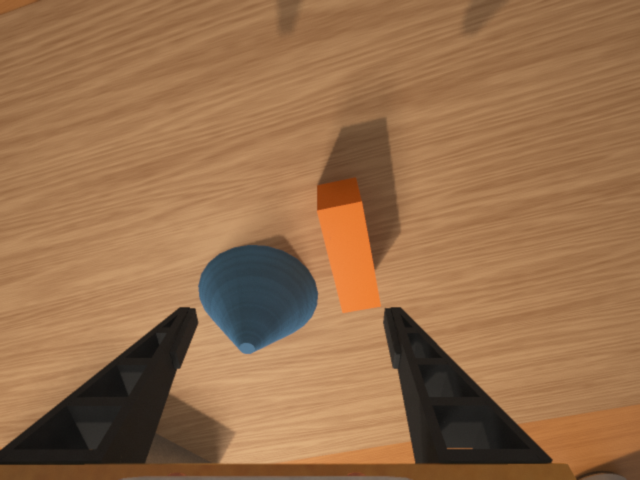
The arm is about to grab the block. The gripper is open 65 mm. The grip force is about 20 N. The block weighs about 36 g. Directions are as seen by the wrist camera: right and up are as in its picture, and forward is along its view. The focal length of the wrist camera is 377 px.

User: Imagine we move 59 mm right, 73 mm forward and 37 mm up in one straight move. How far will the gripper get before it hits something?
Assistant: About 76 mm

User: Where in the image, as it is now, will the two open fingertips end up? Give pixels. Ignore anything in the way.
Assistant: (349, 220) and (468, 220)

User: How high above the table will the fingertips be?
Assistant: 4 mm

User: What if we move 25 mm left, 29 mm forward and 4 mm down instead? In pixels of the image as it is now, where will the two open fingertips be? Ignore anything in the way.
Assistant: (161, 310) and (314, 310)

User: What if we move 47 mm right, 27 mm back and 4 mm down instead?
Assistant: (333, 348) and (566, 348)

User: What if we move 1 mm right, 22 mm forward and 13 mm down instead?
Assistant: (216, 336) and (376, 336)
